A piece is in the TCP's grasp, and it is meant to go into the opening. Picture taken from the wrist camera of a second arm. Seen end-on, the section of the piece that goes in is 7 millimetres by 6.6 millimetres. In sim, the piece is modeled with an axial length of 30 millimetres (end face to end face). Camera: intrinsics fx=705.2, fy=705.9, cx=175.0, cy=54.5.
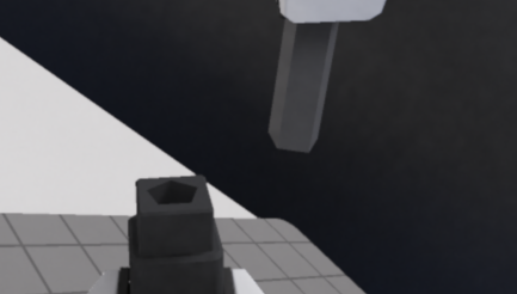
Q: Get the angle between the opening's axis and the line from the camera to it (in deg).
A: 62
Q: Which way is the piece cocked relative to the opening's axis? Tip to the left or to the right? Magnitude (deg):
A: 6° left
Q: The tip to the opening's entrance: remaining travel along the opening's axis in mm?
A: 12.3 mm
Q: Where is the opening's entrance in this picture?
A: x=172, y=192
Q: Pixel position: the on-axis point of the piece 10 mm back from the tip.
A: x=303, y=76
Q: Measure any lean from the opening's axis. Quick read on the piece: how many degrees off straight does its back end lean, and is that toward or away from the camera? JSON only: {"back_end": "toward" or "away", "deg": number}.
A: {"back_end": "toward", "deg": 8}
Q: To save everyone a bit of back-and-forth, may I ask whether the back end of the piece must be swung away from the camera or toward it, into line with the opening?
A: Away
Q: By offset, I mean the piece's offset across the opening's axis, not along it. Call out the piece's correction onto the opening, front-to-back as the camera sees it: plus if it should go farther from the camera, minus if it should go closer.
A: +6.4 mm
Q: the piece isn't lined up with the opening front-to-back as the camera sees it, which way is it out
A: forward, toward the camera
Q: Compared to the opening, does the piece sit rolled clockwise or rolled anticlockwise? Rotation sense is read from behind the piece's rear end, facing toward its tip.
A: clockwise
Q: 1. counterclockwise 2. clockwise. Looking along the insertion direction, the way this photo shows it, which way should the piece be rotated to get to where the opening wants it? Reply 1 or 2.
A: 1
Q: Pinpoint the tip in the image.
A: x=292, y=139
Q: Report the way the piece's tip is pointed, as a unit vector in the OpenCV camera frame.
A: [-0.07, 0.90, 0.42]
